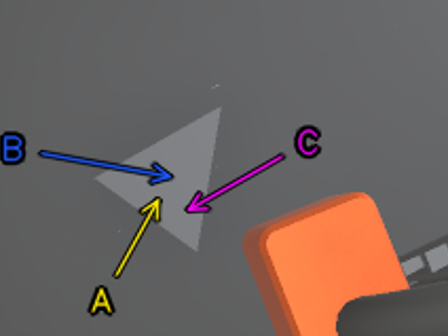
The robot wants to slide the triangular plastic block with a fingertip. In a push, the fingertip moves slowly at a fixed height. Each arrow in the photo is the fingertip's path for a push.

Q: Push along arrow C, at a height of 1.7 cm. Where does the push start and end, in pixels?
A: From [281, 156] to [188, 209]

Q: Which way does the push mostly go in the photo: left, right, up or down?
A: left

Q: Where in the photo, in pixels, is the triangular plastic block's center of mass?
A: [170, 177]

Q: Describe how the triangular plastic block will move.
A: It slides, and turns clockwise by about 20° (seen from above).
